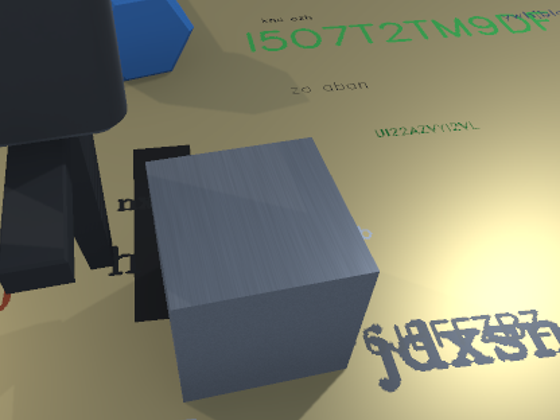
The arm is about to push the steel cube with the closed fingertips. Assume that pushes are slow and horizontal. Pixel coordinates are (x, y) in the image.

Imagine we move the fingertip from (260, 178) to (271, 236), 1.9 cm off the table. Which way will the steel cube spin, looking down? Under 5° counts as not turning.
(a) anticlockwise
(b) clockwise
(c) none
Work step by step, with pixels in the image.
In the image, it goes mostly down.
The center of mass is at (248, 267). Projected to the push's height, it's at (247, 283).
The push's line passes right of the center of mass.
Pushing down, right of the center of mass, turns it clockwise.
Answer: b
